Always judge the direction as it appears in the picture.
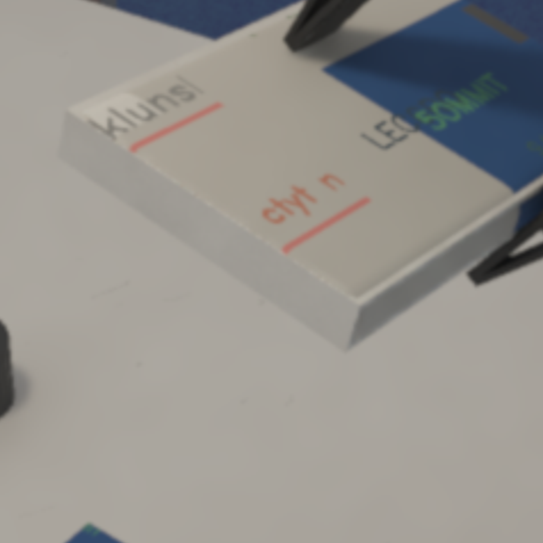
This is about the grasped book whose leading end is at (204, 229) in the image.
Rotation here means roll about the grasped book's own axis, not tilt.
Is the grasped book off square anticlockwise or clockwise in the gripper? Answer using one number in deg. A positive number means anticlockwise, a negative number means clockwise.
25
